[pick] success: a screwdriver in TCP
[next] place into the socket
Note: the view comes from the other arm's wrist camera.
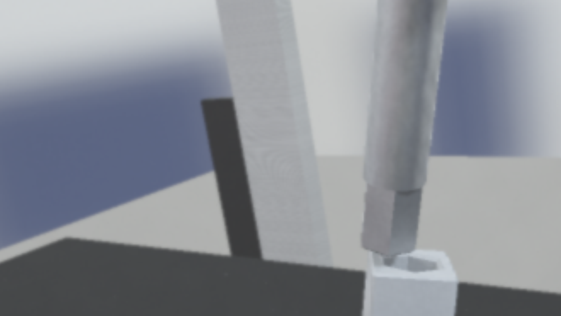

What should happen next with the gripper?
Tilt the screwdriver's rear end 10° to the far side, pivoting on its tip. Twist it 2° counterclockwise, as seen from its rear end. Shift the screwdriver 4 mm right and 1 mm to the far side. Then slide it straight in.
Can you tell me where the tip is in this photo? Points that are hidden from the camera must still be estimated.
(387, 244)
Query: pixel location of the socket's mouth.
(411, 261)
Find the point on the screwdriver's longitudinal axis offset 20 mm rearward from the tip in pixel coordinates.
(401, 106)
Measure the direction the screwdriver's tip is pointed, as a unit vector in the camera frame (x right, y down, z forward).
[-0.06, 0.89, 0.45]
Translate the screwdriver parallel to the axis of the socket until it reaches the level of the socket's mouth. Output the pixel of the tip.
(386, 261)
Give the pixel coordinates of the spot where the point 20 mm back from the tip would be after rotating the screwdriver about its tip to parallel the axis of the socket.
(400, 100)
